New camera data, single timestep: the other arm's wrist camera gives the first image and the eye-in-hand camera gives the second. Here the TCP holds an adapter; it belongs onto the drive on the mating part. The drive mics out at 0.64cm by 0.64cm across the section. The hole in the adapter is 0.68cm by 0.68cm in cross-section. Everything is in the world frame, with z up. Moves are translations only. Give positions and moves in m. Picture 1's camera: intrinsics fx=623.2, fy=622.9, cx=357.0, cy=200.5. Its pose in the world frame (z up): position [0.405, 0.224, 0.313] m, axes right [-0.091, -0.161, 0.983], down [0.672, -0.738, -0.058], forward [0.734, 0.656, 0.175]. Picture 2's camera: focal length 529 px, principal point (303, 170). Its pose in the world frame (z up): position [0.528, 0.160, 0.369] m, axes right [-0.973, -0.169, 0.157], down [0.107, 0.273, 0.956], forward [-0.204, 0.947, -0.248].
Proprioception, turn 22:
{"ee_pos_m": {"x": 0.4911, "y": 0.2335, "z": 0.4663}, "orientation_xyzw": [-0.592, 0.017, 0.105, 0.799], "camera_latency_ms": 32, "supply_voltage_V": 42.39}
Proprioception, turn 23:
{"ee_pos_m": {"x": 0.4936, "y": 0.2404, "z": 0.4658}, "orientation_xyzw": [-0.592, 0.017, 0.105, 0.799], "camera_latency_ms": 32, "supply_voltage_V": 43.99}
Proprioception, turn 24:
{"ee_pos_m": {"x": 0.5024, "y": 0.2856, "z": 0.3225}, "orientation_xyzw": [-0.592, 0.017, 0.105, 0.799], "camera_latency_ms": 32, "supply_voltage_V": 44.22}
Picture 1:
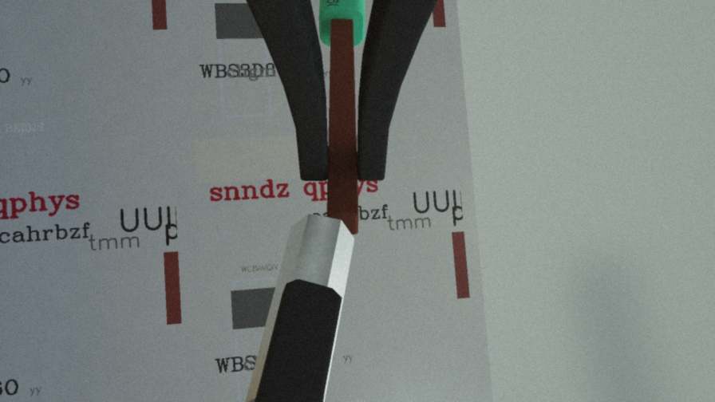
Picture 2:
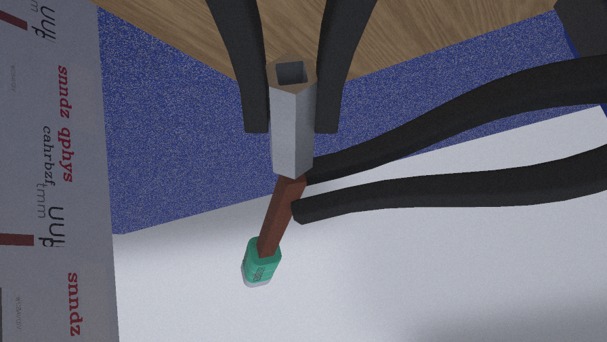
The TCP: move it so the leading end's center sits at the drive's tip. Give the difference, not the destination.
{"x": -0.0004, "y": 0.0007, "z": 0.0040}
